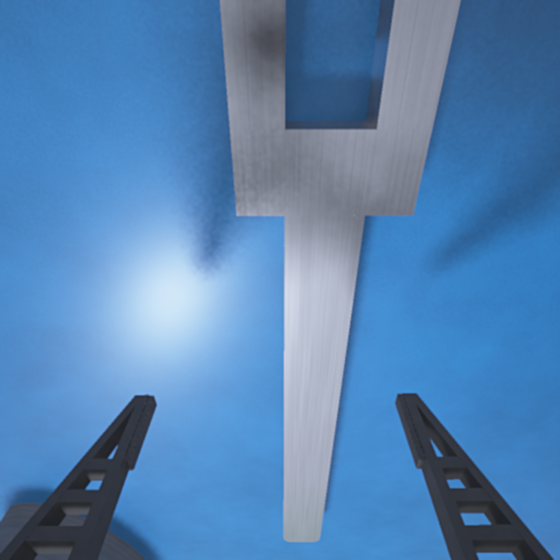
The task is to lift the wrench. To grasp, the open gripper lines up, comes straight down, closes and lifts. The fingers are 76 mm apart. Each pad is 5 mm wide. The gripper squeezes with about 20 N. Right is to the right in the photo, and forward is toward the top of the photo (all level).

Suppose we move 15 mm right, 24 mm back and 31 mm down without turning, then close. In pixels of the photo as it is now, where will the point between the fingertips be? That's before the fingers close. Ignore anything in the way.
(311, 375)

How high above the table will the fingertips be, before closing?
7 mm

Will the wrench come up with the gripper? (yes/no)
yes

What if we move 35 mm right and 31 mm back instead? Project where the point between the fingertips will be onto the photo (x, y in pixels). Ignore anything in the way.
(370, 454)

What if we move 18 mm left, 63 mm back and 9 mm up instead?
(230, 521)

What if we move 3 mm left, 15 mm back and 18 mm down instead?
(268, 383)

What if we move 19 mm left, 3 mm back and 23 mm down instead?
(226, 353)
